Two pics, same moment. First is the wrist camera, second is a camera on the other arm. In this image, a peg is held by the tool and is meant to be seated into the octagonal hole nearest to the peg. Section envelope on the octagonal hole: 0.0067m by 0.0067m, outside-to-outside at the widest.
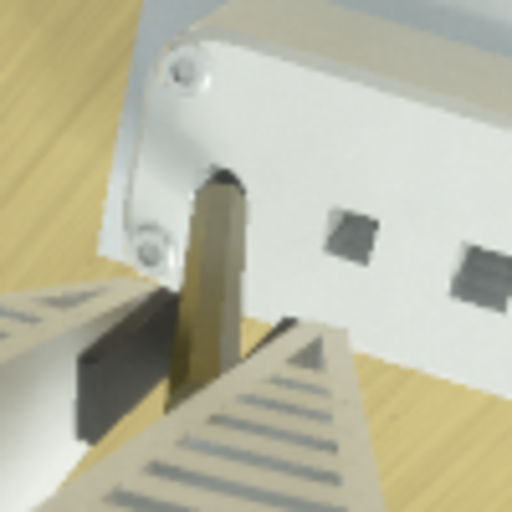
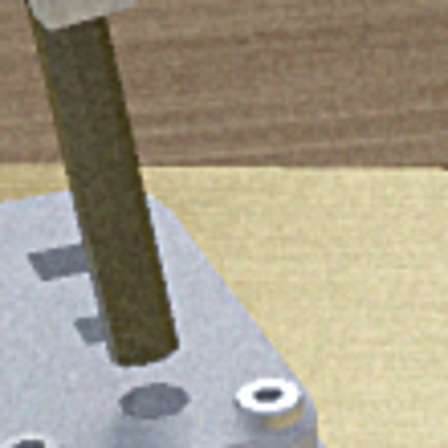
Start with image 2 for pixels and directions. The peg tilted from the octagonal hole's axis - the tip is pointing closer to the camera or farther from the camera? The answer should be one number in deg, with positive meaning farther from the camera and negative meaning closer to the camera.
-15
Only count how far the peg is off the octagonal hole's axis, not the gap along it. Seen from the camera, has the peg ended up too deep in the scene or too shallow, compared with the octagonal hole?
Too deep
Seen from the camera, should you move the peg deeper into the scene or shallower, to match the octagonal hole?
Shallower
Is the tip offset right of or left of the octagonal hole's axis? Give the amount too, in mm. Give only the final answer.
Left, 0.4 mm
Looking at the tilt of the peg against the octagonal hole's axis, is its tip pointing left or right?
Right
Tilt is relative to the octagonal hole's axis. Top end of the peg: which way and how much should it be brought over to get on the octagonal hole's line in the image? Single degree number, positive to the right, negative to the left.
7°
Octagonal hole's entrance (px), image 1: (219, 194)
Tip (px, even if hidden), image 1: (220, 208)
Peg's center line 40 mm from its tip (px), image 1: (205, 358)
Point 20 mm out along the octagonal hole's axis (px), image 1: (160, 254)
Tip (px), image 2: (145, 358)
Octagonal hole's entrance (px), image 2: (154, 401)
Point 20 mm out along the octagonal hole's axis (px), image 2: (137, 214)
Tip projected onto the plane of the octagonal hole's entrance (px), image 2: (149, 394)
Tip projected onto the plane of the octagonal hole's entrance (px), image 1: (231, 197)
